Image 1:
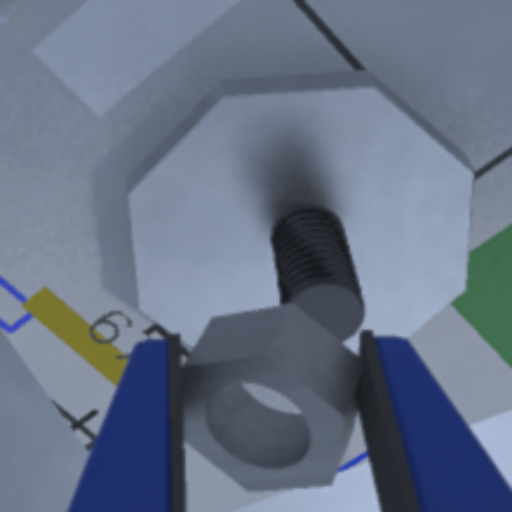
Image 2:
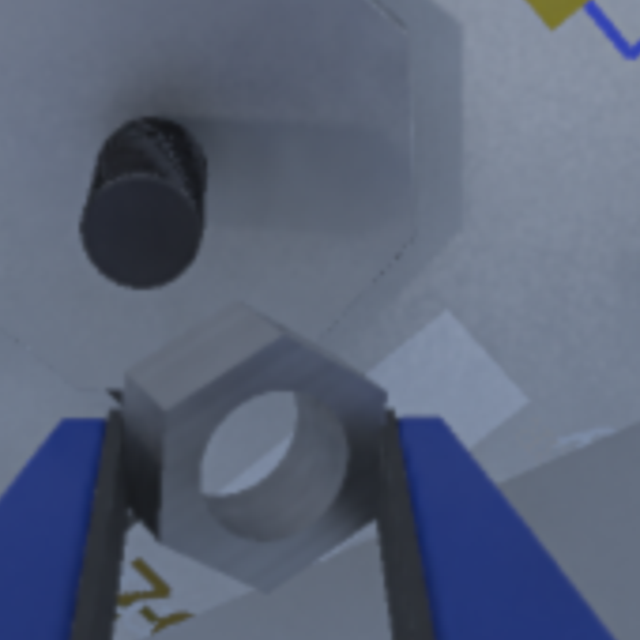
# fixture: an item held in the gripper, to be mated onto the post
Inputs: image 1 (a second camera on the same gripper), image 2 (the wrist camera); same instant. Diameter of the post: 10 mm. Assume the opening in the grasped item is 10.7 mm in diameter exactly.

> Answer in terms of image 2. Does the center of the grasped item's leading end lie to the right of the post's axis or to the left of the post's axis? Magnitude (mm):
7.7 mm right

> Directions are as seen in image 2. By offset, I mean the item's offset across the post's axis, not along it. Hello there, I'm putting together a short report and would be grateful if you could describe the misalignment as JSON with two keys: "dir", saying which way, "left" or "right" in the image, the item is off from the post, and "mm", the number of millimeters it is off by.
{"dir": "right", "mm": 7.7}

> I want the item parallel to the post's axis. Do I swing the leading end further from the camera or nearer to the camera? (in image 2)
Nearer

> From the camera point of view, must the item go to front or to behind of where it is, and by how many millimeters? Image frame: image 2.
To front, 6.8 mm

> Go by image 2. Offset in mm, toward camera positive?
-6.8 mm

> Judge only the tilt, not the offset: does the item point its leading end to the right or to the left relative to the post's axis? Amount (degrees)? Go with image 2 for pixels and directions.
22° left

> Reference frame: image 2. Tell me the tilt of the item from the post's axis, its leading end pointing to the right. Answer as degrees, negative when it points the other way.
-22

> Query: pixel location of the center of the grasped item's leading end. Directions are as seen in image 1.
(283, 372)

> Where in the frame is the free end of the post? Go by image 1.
(324, 316)

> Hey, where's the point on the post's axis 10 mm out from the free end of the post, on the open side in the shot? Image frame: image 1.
(335, 368)

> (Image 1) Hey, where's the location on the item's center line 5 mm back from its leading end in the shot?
(268, 403)

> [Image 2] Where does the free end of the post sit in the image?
(141, 233)

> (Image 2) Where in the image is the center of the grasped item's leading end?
(227, 424)

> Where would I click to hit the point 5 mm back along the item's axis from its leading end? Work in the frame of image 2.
(254, 448)

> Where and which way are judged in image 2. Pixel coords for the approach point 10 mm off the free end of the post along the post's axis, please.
(134, 275)

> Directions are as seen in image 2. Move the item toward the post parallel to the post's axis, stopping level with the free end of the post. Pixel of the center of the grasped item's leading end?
(230, 322)

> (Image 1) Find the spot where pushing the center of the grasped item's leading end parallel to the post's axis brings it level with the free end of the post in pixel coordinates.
(267, 264)
